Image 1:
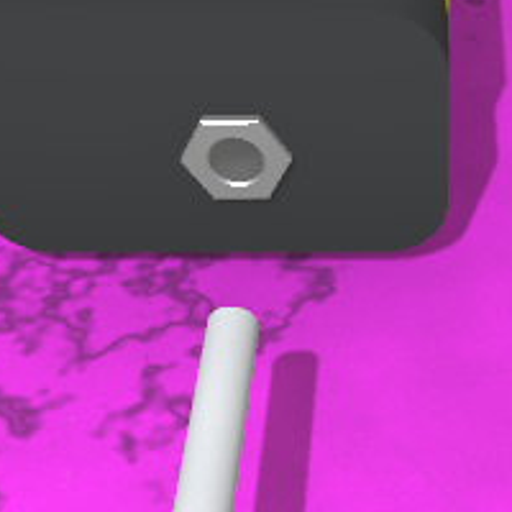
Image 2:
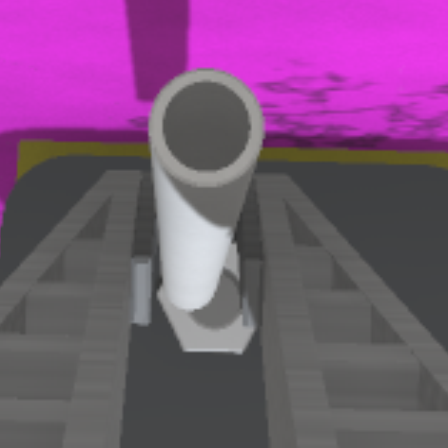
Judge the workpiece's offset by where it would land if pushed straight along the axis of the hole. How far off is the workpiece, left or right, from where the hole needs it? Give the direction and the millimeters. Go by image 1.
4.2 mm right
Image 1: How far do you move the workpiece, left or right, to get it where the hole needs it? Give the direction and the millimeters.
4.2 mm left
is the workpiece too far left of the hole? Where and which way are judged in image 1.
no
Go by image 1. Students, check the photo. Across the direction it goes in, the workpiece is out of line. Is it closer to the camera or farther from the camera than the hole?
Closer
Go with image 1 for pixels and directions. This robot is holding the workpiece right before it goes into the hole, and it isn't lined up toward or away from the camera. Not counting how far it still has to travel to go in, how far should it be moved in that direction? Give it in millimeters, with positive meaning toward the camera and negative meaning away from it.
-2.2 mm
